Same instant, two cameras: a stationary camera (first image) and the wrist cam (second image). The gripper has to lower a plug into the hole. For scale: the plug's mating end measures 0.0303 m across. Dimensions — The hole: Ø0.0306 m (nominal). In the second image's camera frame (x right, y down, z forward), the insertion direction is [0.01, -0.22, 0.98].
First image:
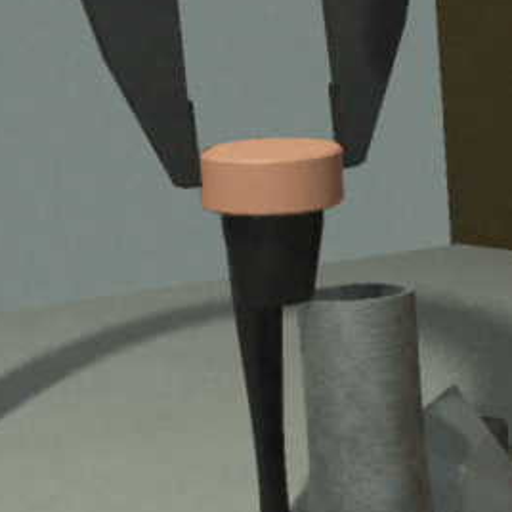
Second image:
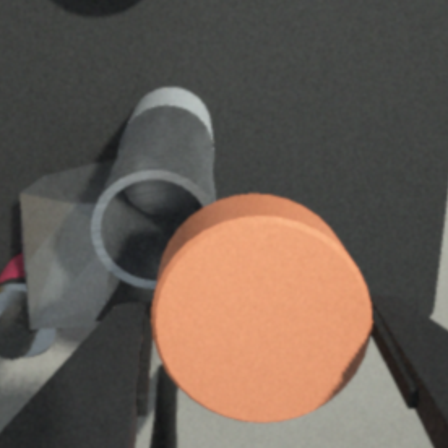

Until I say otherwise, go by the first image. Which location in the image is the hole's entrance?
(354, 292)
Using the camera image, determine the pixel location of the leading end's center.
(274, 297)
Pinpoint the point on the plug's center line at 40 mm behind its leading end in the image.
(270, 166)
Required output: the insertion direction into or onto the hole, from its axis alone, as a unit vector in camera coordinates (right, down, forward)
[0.10, 0.98, 0.15]
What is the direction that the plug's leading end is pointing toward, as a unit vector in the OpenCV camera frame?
[0.06, 0.97, 0.24]
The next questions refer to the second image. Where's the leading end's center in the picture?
(243, 238)
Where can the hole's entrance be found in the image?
(155, 231)
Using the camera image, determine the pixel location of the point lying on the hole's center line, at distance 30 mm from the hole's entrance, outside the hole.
(146, 290)
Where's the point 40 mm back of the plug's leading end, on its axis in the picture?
(258, 310)
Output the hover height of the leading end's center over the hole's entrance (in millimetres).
1.3 mm
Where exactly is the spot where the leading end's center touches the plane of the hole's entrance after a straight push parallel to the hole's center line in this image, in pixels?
(243, 236)
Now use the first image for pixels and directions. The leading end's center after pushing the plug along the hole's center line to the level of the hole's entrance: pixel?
(275, 301)
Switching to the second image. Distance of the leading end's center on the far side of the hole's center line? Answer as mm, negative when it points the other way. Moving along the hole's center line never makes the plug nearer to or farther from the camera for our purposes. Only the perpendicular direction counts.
2.2
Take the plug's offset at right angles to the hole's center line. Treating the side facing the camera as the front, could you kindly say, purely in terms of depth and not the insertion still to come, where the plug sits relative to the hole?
Behind it
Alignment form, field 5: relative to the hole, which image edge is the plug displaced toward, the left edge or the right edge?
Right edge
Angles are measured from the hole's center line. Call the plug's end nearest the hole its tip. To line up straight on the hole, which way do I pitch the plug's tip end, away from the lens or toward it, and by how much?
Toward the lens, 6°
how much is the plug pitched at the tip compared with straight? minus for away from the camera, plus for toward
-6°
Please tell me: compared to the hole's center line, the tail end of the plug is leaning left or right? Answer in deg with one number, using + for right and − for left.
-1
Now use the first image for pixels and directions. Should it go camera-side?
No.
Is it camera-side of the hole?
Yes.
